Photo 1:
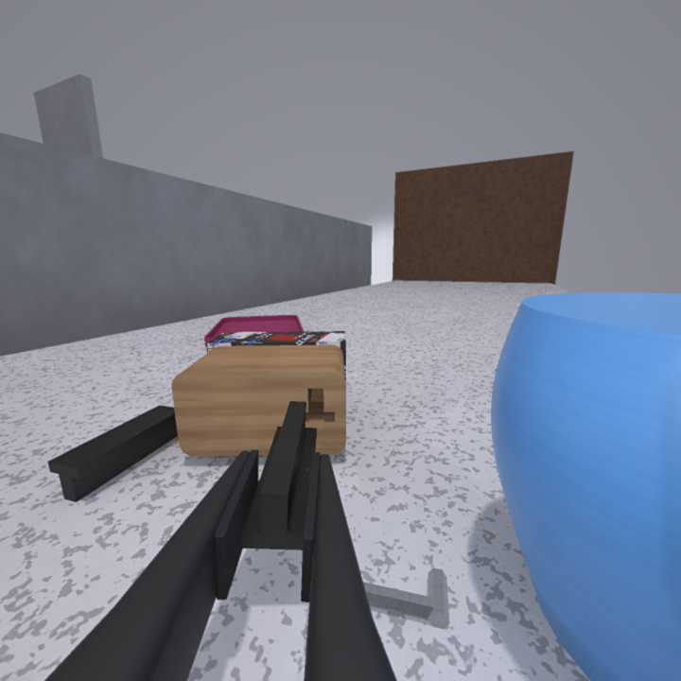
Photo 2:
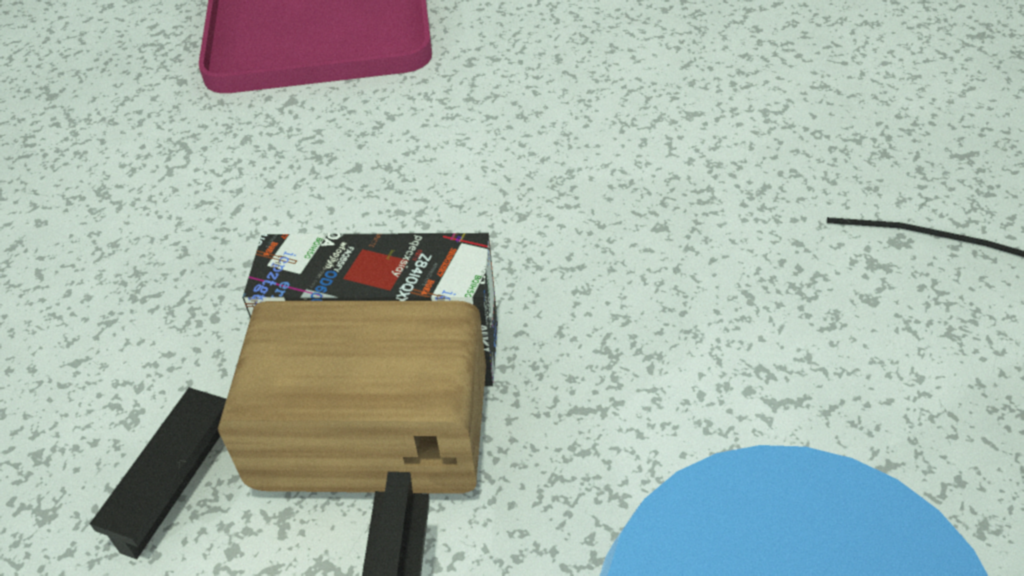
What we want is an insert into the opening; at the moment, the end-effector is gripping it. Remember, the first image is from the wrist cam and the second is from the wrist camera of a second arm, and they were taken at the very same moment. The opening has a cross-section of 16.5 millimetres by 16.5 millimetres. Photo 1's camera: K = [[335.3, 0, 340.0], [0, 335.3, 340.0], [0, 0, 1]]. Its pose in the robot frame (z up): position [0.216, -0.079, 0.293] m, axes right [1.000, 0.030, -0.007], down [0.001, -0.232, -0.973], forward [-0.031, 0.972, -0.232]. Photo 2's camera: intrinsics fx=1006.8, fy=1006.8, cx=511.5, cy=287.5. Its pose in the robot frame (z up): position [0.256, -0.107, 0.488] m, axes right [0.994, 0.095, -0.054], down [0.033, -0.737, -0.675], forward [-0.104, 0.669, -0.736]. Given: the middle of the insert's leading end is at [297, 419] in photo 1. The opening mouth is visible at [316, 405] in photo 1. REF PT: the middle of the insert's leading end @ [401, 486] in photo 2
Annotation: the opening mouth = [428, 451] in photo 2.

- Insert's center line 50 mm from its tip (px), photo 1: [277, 506]
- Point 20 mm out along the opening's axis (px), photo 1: [313, 427]
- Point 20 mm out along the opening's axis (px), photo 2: [421, 509]
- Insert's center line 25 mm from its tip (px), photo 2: [390, 563]
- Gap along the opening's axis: 12 mm
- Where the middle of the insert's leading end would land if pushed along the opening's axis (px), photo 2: [405, 452]
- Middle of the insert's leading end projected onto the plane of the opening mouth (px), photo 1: [300, 407]
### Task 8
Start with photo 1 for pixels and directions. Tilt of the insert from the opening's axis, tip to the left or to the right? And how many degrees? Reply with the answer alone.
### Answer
0°
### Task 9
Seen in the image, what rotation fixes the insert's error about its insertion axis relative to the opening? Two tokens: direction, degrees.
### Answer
anticlockwise 4
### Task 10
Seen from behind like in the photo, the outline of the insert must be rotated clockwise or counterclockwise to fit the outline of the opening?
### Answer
counterclockwise
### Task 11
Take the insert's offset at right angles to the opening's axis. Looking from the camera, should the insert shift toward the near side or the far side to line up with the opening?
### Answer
Near side
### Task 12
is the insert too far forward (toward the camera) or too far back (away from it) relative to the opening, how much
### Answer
too far back, 2 mm
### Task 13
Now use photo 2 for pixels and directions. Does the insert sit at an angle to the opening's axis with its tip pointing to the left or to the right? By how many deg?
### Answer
0°
